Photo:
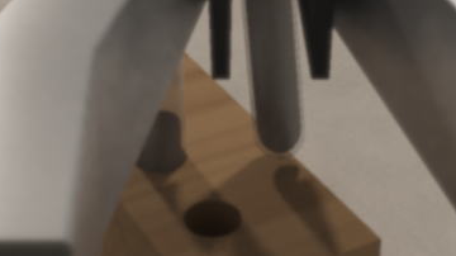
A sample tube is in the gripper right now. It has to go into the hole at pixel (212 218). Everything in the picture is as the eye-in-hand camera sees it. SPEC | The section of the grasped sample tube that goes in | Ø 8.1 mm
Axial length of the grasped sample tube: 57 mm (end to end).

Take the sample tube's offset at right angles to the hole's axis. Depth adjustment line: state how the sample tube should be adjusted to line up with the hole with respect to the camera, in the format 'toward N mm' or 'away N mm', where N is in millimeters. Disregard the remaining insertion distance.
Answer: toward 14.0 mm

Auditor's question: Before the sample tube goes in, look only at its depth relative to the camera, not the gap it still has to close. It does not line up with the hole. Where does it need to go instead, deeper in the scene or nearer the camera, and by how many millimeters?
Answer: Nearer the camera, 14.0 mm

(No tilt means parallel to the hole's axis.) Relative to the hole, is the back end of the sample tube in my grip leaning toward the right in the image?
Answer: No

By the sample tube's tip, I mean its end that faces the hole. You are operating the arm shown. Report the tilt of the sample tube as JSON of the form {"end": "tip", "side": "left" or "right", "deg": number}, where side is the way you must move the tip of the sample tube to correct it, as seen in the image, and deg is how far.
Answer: {"end": "tip", "side": "left", "deg": 4.7}

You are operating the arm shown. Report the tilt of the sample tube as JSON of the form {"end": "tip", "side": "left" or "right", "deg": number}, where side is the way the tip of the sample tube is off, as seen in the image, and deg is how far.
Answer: {"end": "tip", "side": "right", "deg": 4.7}

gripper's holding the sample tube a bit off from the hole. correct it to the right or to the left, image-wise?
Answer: to the left
